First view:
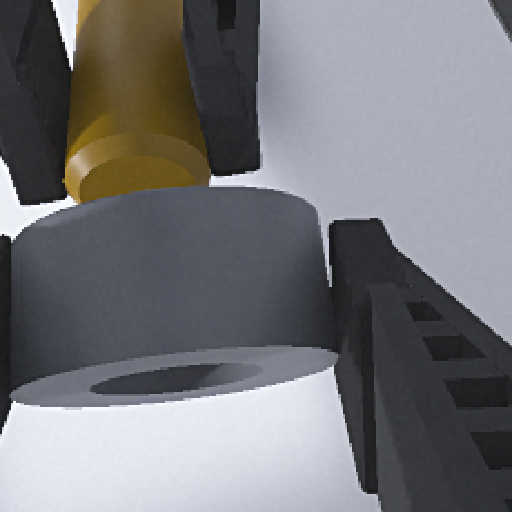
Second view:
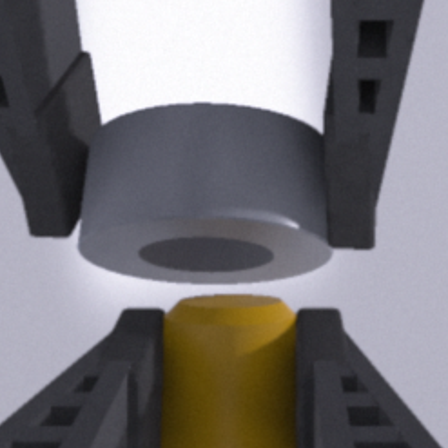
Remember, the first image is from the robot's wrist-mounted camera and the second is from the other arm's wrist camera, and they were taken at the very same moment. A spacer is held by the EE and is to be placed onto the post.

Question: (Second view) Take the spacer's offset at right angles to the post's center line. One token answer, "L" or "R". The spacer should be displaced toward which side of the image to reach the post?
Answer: R

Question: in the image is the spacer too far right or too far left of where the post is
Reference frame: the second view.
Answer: too far left

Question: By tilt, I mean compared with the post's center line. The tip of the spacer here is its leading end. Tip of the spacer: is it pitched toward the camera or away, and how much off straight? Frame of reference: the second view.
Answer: Toward, 19°

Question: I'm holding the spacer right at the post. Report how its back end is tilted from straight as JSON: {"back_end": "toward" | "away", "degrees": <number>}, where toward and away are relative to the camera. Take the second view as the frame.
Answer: {"back_end": "away", "degrees": 19}

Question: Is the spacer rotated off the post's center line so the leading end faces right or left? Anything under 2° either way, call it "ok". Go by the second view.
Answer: ok

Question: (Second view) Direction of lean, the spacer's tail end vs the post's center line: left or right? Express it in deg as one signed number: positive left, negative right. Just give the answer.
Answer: -1

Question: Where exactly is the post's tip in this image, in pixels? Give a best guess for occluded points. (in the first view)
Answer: (137, 192)

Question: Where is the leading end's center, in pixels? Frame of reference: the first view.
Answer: (166, 232)

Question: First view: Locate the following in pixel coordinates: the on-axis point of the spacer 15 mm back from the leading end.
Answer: (176, 367)

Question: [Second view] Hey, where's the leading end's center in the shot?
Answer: (206, 255)

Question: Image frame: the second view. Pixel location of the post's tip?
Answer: (230, 300)

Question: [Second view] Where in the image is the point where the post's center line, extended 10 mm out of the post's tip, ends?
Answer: (231, 229)

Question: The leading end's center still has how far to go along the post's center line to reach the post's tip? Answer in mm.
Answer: 6.2 mm

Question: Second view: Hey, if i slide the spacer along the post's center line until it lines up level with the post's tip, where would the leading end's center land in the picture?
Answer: (205, 299)

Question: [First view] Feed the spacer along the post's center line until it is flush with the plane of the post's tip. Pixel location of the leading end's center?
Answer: (166, 189)
